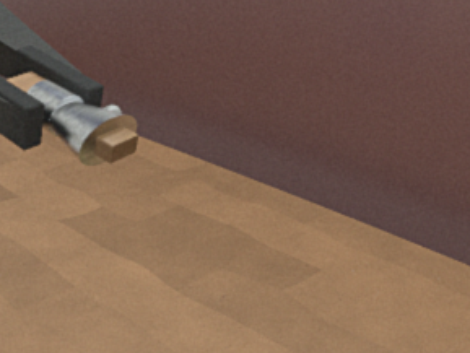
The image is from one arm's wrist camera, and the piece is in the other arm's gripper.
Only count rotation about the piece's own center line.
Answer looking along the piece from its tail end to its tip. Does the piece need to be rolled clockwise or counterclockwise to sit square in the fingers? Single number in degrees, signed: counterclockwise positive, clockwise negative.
0
